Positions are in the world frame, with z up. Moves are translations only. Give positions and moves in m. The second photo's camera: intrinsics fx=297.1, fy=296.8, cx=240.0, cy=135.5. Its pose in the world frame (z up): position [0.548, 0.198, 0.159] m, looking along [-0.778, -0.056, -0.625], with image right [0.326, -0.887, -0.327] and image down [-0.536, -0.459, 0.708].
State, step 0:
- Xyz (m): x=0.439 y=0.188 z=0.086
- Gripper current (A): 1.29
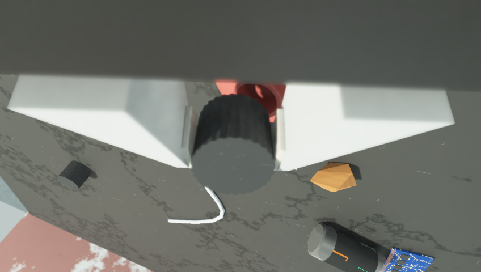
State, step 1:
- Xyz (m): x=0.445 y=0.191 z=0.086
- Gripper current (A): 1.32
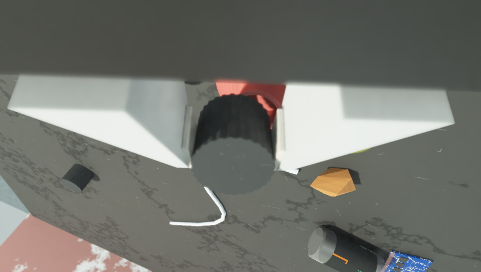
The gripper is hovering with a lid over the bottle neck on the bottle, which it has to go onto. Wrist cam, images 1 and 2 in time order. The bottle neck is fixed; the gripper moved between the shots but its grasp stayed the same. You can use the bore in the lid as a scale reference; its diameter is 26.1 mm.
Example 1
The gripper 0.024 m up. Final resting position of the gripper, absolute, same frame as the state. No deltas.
x=0.445 y=0.191 z=0.110
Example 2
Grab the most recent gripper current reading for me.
1.32 A
